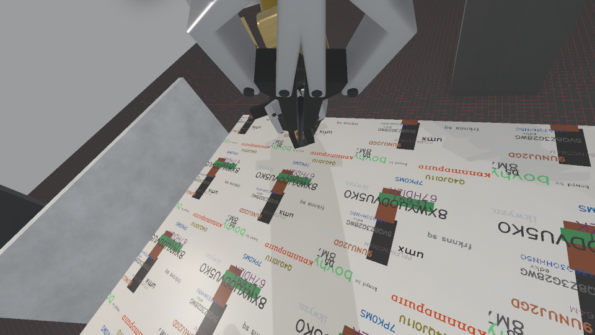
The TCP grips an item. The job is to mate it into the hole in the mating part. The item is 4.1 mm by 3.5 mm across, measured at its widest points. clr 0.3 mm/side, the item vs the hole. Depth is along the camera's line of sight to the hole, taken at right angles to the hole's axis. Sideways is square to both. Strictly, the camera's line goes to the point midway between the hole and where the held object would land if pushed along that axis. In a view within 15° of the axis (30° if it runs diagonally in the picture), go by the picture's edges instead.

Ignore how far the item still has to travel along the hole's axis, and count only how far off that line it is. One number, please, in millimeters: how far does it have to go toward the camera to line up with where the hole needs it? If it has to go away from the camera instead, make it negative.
-9.8 mm
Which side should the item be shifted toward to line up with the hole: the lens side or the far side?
the far side
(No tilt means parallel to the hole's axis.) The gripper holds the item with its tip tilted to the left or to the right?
The tip is tilted to the left.
